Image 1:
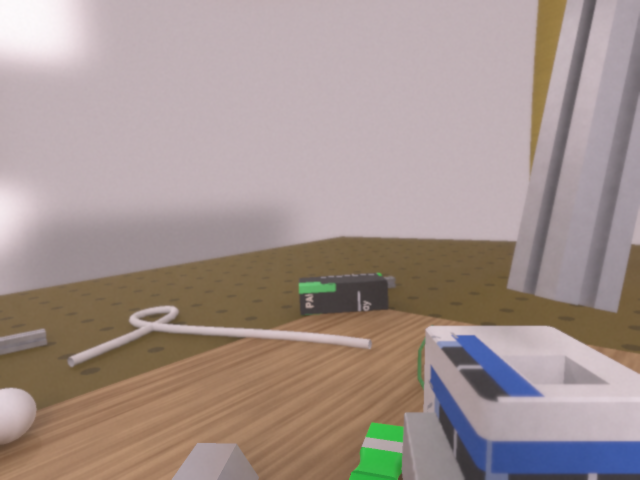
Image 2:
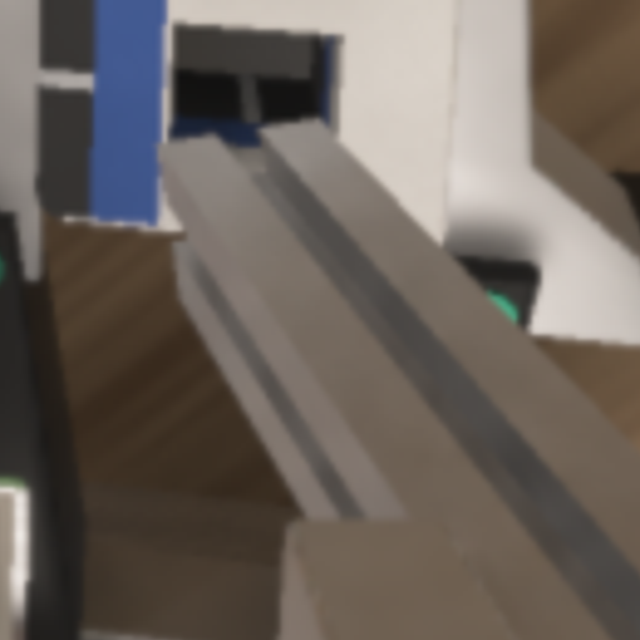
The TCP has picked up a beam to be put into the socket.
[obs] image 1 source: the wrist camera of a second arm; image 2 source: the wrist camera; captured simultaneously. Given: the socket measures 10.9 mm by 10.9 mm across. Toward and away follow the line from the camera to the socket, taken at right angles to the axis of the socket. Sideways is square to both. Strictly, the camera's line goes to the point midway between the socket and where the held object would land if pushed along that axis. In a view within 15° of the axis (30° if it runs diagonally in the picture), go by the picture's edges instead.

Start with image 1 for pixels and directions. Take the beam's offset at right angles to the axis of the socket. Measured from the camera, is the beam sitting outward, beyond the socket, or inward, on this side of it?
Inward

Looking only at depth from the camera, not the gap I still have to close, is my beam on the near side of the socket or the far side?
It's on the near side.

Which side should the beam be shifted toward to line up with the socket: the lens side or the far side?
the far side

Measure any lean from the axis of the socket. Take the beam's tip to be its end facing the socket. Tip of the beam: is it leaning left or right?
Left.

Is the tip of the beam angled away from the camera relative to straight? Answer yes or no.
no

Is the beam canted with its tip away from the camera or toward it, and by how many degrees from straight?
Tip toward the camera, 10°

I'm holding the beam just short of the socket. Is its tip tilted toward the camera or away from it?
Toward the camera.
